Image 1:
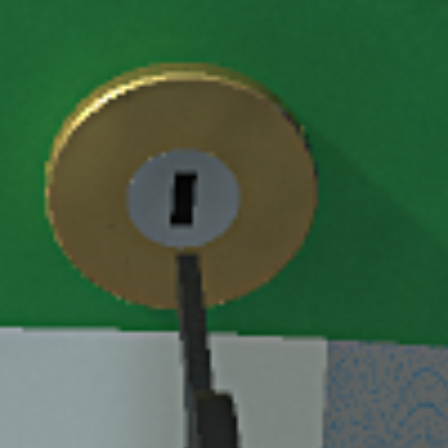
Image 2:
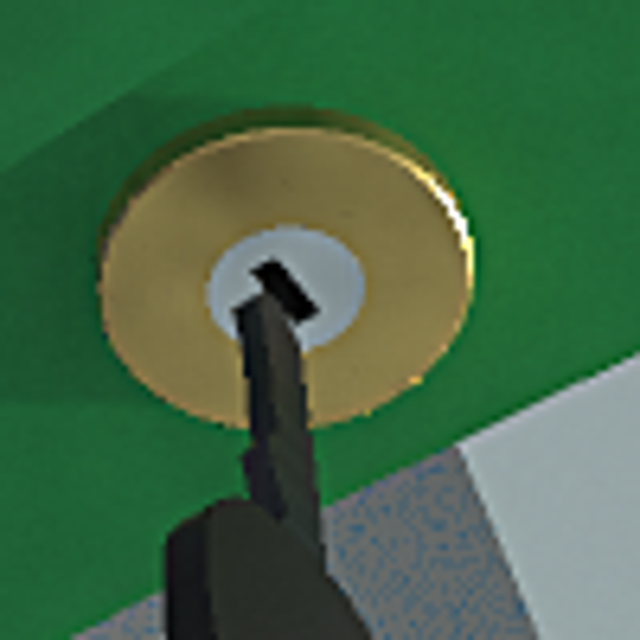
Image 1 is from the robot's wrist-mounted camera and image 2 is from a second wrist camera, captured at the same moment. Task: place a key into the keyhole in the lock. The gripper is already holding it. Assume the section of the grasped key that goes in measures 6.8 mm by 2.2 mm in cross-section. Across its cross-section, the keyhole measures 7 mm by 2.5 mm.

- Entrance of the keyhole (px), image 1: (183, 199)
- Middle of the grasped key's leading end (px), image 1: (185, 263)
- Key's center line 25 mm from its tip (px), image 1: (199, 412)
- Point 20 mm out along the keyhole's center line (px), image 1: (196, 294)
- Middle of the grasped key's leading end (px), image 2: (261, 304)
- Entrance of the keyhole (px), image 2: (286, 291)
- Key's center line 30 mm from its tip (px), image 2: (286, 566)
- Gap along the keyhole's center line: 7 mm
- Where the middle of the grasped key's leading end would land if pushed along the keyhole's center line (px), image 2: (254, 255)
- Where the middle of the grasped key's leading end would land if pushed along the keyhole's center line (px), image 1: (181, 233)

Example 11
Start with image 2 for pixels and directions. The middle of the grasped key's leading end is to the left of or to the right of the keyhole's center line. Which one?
Left

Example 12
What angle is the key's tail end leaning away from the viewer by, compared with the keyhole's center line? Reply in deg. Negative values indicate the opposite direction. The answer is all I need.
-3

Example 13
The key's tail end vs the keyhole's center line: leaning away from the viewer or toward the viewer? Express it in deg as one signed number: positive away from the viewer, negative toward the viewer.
-3

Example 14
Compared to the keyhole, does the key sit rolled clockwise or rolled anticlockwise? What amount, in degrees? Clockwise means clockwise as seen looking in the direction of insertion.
Anticlockwise, 3 degrees

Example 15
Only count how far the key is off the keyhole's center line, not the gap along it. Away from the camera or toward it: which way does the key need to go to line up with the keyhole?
away

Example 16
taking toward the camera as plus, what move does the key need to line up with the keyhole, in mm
-4 mm
